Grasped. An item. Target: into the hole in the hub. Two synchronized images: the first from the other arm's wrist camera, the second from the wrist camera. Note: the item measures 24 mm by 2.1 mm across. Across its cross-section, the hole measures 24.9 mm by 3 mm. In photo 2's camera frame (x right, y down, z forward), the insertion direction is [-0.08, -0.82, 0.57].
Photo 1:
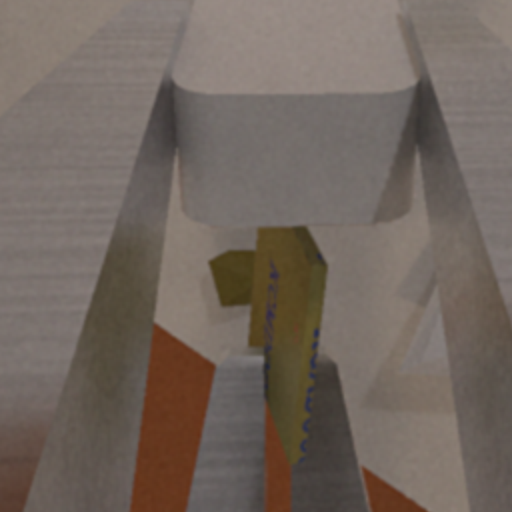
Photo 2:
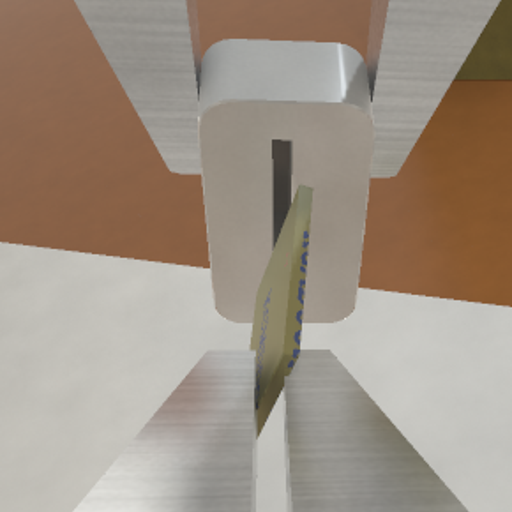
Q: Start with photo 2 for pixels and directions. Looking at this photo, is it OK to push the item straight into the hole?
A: No. Swing the item's rear end 6° right, pivoting on its leading end. Turn it 16° counterclockwise, as seen from its rear end. Then guide it straight in.
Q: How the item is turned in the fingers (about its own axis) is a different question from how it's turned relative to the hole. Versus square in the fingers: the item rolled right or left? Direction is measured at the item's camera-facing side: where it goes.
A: Right
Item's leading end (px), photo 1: x=292, y=213
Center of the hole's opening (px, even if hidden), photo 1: x=292, y=149
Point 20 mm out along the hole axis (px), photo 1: x=293, y=279
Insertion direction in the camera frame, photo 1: [0.03, -0.91, -0.41]
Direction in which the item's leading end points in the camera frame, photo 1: [0.13, -0.91, -0.40]
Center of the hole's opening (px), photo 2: x=282, y=205
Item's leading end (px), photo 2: x=283, y=242
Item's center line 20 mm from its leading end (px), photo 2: x=272, y=339
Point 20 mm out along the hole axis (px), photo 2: x=284, y=294
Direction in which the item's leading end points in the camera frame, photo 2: [0.02, -0.82, 0.57]
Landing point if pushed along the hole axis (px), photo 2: x=281, y=203
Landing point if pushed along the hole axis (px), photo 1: x=292, y=150
